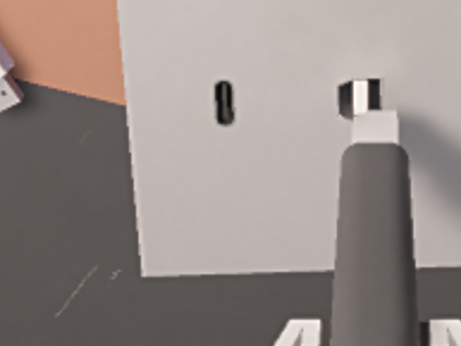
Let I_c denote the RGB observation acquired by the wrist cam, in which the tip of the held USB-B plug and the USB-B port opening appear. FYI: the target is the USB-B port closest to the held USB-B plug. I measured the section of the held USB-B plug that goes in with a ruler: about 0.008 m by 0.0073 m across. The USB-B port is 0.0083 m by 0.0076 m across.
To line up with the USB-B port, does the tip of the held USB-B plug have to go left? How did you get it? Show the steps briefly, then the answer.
Tip at (375, 130), USB-B port at (360, 100)
Gap along the axis ≈ 3.9 mm
Pushed straight in, it lands at (374, 117)
Its miss has a component of 12.2 px right
Scale that way ≈ 5.79 px/mm
Offset = 12.2 / 5.79 = 2.1 mm
=> Yes
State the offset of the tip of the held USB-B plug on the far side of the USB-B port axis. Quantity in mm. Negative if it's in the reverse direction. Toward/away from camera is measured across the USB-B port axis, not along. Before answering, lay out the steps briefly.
Tip at (375, 130), USB-B port at (360, 100)
Gap along the axis ≈ 3.9 mm
Pushed straight in, it lands at (374, 117)
Its miss has a component of 18.3 px farther from the camera
Scale that way ≈ 5.09 px/mm
Offset = 18.3 / 5.09 = 3.6 mm
=> 3.6
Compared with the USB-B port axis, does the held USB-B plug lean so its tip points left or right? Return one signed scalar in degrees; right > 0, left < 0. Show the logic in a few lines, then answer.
Tip at (375, 130)
30 mm back along its center line: (375, 261)
If it were straight, that would be at (384, 255)
The difference has a component of 10.1 px left
At about 7.33 px/mm, that's 10.1 / 7.33 = 1.4 mm
Its tail end leans asin(1.4 / 30) = 3° that way, so its tip points right
=> 3
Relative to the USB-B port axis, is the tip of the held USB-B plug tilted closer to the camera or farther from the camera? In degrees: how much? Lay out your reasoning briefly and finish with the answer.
If it were straight, the held USB-B plug would be seen about 33° from end-on
It's seen about 35° from end-on
Its tail end leans 35 - 33 = 2° farther from the camera, so its tip points closer to the camera
=> Closer, 2°
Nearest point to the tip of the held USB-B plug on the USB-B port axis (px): (361, 112)
